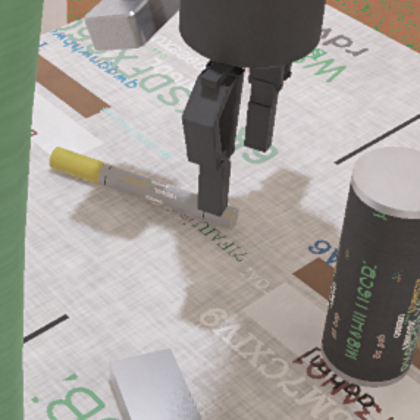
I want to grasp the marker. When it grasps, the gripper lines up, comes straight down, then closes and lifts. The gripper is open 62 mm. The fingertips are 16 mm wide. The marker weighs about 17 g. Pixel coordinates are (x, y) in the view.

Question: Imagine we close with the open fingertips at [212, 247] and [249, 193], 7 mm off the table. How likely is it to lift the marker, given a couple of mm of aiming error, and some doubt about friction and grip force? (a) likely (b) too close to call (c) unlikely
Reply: a
